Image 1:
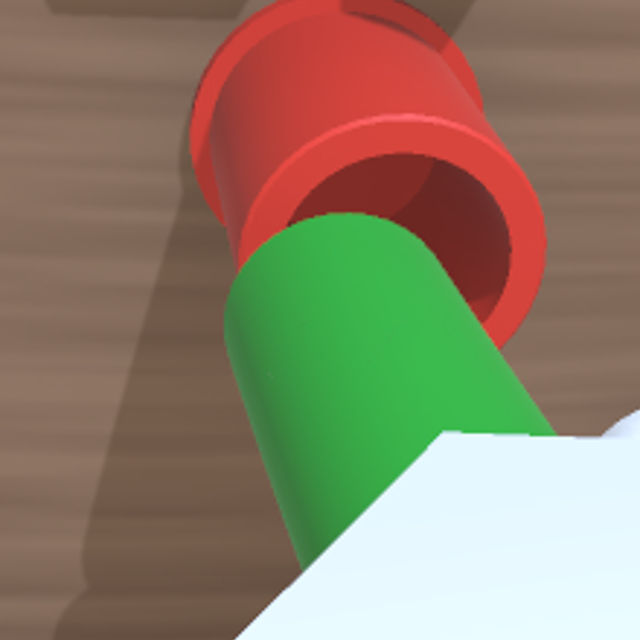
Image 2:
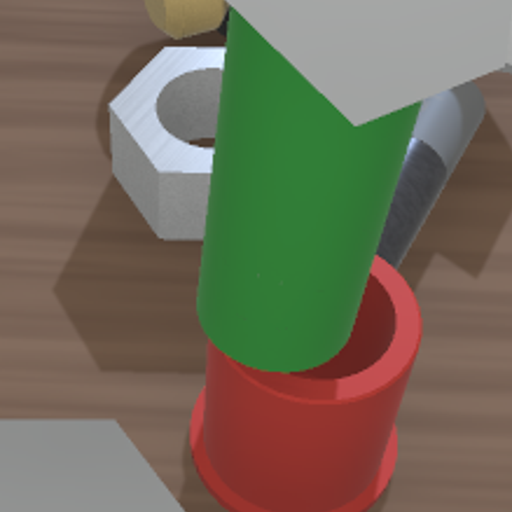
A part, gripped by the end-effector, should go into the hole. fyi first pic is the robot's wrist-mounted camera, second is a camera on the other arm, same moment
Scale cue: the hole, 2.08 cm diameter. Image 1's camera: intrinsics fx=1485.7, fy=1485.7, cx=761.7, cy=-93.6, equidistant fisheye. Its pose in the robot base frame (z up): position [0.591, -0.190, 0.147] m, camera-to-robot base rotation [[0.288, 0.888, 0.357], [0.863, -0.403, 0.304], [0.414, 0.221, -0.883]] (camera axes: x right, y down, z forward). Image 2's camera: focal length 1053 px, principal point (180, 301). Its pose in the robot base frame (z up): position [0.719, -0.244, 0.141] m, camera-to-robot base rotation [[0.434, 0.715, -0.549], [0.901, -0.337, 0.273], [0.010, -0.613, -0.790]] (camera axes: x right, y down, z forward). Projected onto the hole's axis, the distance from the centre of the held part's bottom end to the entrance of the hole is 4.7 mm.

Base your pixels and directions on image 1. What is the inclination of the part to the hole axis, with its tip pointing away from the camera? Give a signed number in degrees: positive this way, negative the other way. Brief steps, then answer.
If it were straight, the part would be seen about 30° from end-on
It's seen about 30° from end-on
Its rear end leans 30 - 30 = 0°
=> 0
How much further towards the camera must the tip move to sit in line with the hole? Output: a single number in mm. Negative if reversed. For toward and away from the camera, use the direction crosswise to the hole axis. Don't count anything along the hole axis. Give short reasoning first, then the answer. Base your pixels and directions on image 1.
Image 1: tip at (339, 321), hole at (396, 264)
Image 2: tip at (275, 307), hole at (315, 313)
Let g be the gap along the axis, d the offset away from image 1's camera, and s the offset to the right in image 1
s ≈ -6.4 mm
In image 1 it looks 2.4 mm out along the axis: 0.48 g + 0.88 d + 0.05 s = 2.4
In image 2 it looks -0.2 mm out along the axis: 0.61 g - 0.66 d + 0.44 s = -0.2
Solving: g = 4.8 mm, d = 0.5 mm
=> 0.5
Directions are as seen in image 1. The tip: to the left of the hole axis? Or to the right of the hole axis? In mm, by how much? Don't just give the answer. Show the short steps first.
Tip at (339, 321), hole at (396, 264)
Gap along the axis ≈ 4.7 mm
Pushed straight in, it lands at (330, 295)
Its miss has a component of 72.7 px to the left
Scale that way ≈ 11.45 px/mm
Offset = 72.7 / 11.45 = 6.3 mm
=> 6.3 mm left
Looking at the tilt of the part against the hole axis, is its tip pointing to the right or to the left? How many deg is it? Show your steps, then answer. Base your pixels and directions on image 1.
Tip at (339, 321)
20 mm back along its center line: (400, 444)
If it were straight, that would be at (386, 450)
The difference has a component of 14.7 px to the right
At about 13.72 px/mm, that's 14.7 / 13.72 = 1.1 mm
Its rear end leans asin(1.1 / 20) = 3° that way, so its tip points to the left
=> 3 deg left
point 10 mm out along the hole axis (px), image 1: (420, 318)
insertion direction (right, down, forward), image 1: [-0.41, -0.22, 0.88]
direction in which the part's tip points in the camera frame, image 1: [-0.46, -0.20, 0.86]
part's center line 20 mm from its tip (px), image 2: (299, 193)
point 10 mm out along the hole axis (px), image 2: (324, 263)
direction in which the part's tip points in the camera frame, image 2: [-0.06, 0.63, 0.78]
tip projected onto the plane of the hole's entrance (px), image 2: (272, 329)
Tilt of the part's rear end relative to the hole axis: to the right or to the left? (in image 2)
right
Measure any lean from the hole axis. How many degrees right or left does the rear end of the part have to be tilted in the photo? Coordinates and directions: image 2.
3° left.
